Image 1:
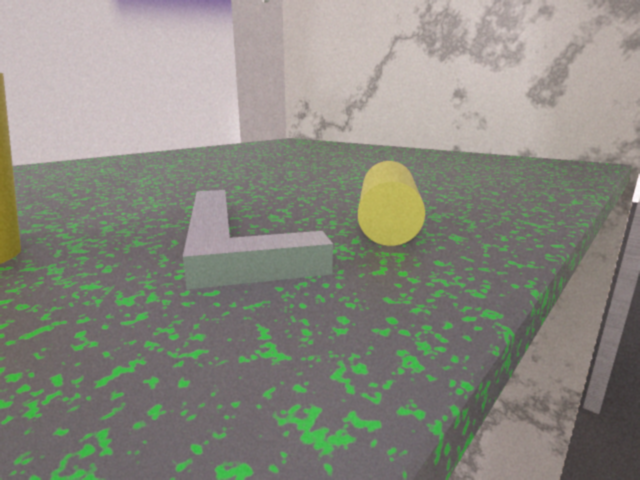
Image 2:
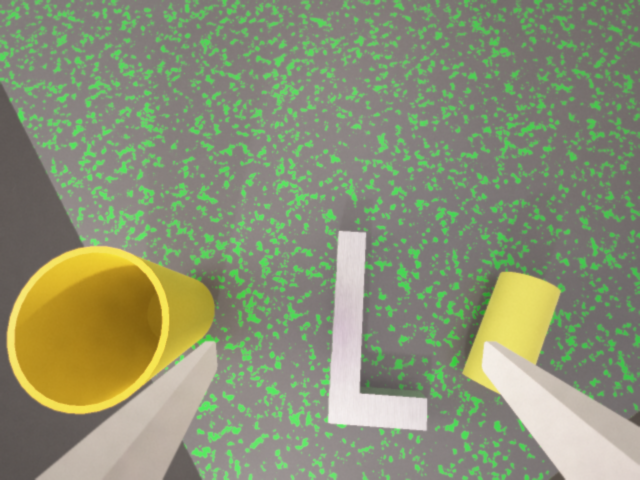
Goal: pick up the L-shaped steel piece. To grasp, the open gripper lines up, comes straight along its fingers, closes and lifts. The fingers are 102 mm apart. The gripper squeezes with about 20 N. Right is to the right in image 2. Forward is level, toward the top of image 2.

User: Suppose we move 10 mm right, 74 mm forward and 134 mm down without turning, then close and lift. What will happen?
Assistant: It swings in the fingers, since they grip too far from its center of mass.

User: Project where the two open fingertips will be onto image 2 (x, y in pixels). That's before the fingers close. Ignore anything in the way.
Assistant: (287, 231) and (404, 231)

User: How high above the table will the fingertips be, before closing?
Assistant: 8 mm

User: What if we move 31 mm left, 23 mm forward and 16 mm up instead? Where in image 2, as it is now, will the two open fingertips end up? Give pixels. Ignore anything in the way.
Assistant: (114, 294) and (409, 294)

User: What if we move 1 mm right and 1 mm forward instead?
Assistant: (218, 352) and (484, 352)
